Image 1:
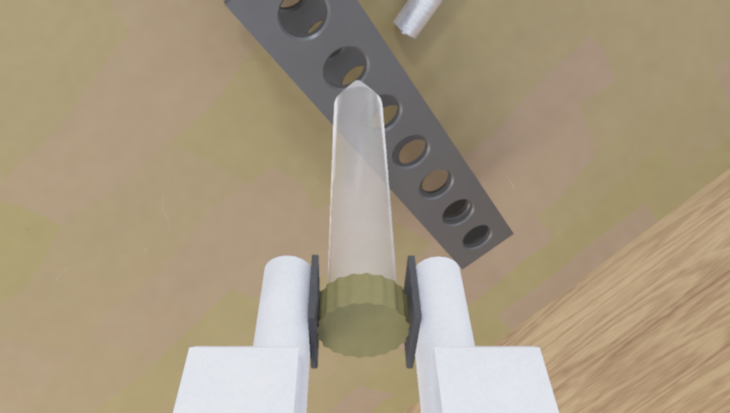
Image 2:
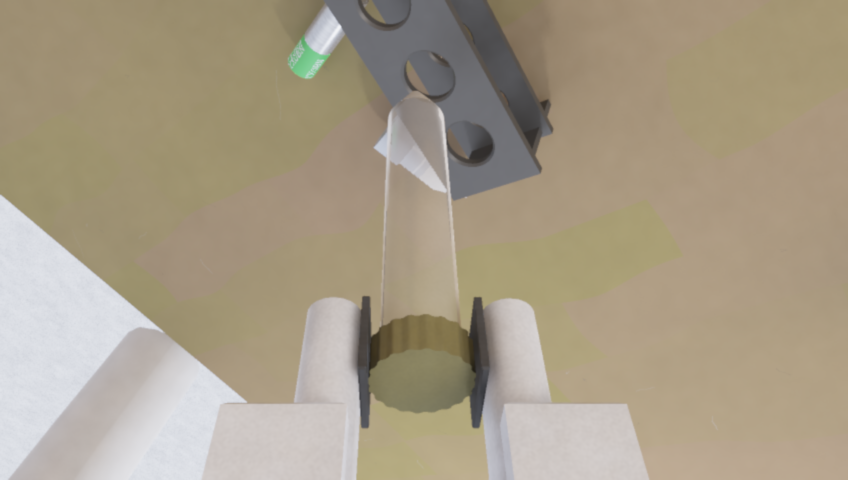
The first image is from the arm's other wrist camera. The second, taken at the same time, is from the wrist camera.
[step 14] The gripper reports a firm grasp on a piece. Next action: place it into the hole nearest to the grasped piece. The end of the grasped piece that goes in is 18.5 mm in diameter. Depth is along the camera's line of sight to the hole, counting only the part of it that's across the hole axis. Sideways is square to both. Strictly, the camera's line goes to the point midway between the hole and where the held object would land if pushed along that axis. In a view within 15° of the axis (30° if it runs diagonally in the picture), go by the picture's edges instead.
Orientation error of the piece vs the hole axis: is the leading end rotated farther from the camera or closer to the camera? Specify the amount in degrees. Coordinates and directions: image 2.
Farther, 9 degrees
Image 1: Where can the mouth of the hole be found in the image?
(346, 69)
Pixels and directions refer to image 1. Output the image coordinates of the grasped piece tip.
(357, 85)
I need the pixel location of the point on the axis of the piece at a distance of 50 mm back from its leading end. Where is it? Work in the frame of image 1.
(359, 160)
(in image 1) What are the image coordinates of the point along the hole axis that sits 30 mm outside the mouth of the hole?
(370, 104)
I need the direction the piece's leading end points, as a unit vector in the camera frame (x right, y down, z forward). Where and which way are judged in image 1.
[-0.02, -0.67, 0.74]
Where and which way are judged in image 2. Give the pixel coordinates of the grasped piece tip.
(415, 96)
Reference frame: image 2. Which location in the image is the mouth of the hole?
(427, 77)
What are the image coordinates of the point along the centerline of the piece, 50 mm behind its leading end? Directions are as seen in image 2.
(417, 184)
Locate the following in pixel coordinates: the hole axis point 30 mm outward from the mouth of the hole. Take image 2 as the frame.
(401, 119)
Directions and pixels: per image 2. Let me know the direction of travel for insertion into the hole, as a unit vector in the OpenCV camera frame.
[0.29, -0.64, 0.71]
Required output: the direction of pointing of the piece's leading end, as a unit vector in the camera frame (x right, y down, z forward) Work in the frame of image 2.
[-0.02, -0.67, 0.74]
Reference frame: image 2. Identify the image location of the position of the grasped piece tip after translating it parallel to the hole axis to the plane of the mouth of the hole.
(427, 77)
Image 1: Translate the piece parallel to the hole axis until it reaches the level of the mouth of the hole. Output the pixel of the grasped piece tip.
(346, 69)
